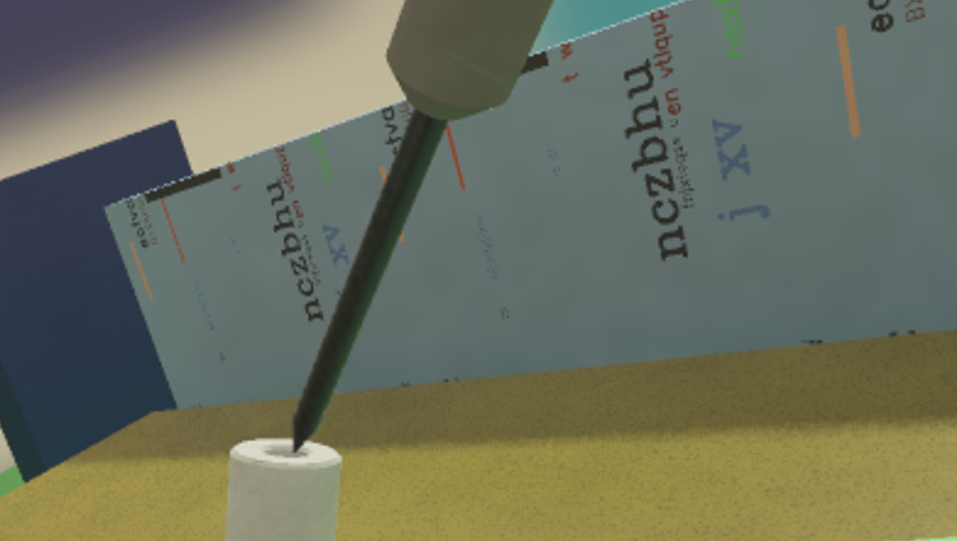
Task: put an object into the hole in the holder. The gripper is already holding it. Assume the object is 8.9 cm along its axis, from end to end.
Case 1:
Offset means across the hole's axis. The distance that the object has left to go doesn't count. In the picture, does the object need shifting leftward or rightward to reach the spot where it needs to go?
It needs shifting leftward.
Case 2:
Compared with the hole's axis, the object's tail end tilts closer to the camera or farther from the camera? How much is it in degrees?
Closer, 31 degrees
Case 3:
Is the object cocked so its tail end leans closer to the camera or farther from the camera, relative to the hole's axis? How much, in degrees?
Closer, 31 degrees
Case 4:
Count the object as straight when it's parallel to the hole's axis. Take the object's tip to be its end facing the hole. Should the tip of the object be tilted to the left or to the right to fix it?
The tip should be tilted to the right.
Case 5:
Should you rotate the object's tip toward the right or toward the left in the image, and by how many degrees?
Toward the right, 13°
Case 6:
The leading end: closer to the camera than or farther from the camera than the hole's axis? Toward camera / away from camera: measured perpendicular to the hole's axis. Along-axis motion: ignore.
Closer
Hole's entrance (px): (285, 450)
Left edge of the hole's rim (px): (262, 449)
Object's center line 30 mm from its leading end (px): (423, 134)
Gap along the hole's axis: 1.2 mm
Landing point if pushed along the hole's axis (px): (292, 465)
